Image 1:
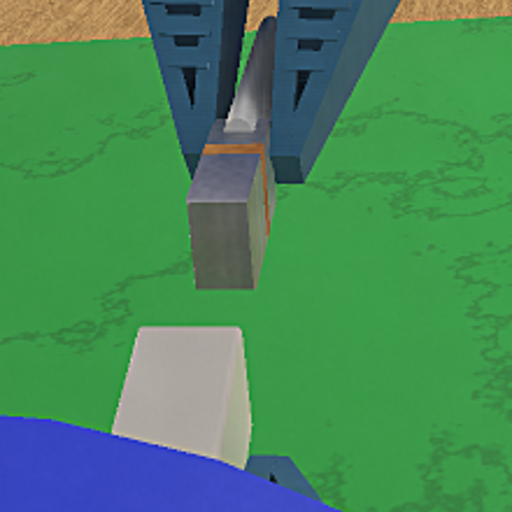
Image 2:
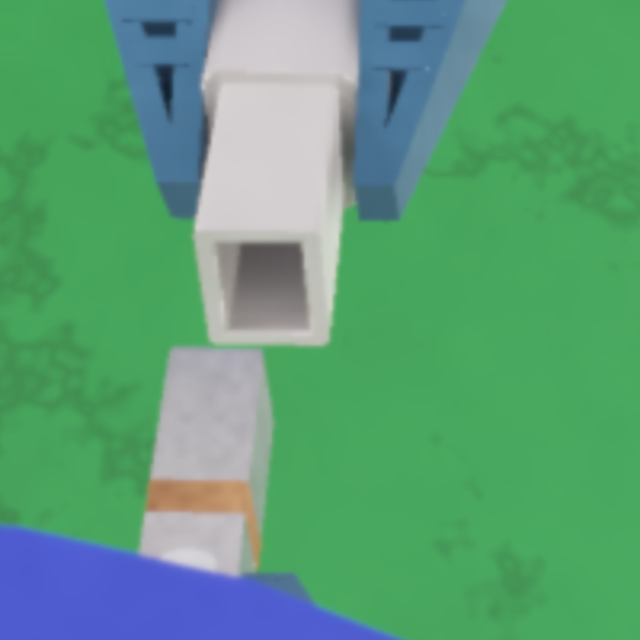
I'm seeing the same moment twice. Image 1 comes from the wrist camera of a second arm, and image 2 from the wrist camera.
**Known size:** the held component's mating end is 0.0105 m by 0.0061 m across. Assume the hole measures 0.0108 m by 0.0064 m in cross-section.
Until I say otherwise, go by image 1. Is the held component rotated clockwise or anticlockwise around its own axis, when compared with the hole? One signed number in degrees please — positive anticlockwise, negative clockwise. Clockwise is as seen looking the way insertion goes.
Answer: -1

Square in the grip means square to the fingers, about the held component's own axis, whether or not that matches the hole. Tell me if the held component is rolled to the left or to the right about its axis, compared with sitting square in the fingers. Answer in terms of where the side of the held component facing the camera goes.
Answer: Left

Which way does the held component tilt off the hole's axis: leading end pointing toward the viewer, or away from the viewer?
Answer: Toward

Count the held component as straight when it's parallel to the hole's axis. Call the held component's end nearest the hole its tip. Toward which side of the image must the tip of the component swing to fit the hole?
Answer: Right

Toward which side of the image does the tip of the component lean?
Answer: Left

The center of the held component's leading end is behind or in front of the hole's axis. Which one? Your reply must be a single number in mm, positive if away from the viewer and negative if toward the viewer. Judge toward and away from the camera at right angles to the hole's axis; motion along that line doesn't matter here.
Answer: -5.3

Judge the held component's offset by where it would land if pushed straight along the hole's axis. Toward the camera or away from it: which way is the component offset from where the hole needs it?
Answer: Toward
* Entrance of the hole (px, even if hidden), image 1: (196, 379)
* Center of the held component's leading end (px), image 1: (220, 246)
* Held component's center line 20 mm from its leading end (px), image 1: (249, 148)
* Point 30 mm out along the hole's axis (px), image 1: (239, 170)
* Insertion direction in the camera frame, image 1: [0.00, 0.51, -0.86]
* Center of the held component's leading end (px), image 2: (224, 381)
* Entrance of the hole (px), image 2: (263, 289)
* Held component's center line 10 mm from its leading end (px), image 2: (206, 524)
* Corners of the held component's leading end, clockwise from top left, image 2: (173, 346), (261, 349), (271, 413), (189, 411)
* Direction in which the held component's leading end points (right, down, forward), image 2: [0.00, -0.78, 0.62]
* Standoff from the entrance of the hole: 12.0 mm
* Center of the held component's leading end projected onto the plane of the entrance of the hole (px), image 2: (245, 244)
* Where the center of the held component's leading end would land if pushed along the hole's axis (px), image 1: (201, 339)

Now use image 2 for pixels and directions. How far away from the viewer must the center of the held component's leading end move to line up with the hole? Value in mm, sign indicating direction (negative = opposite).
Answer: 5.0
